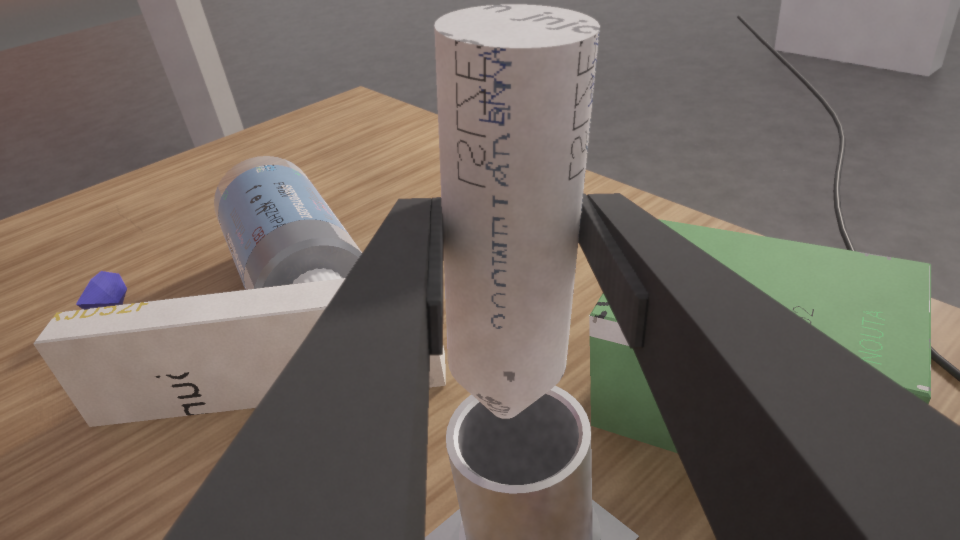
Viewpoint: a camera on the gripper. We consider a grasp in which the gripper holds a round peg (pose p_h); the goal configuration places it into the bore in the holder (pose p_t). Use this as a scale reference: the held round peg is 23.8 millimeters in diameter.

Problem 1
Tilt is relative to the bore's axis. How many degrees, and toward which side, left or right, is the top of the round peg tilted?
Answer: 6 degrees, right
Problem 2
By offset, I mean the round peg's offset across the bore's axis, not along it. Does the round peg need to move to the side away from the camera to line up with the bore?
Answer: No
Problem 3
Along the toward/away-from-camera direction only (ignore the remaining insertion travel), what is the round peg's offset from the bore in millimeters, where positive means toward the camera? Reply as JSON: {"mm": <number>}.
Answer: {"mm": -1.3}
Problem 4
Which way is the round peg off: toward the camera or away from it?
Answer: Away from the camera, 1.3 mm.
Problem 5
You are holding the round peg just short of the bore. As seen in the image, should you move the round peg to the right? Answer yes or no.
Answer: Yes
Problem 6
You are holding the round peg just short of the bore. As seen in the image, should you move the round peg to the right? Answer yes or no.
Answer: Yes
